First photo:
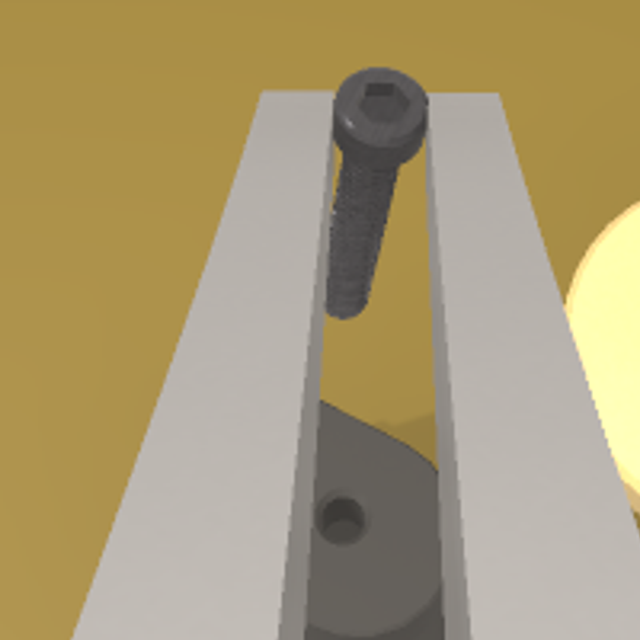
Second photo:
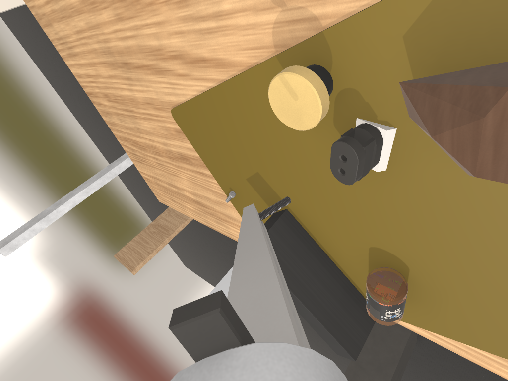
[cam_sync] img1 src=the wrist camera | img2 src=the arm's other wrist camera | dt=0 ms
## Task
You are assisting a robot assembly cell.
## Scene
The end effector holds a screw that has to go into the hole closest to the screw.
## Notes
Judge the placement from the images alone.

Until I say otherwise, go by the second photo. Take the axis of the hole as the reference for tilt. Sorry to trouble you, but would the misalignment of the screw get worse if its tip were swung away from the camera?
Yes

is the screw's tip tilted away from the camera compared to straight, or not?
yes

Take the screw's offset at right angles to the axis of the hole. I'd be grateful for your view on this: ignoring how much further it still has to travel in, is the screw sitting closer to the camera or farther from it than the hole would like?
closer

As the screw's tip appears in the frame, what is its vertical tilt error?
Tip tilted down

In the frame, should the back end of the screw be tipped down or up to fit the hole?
down
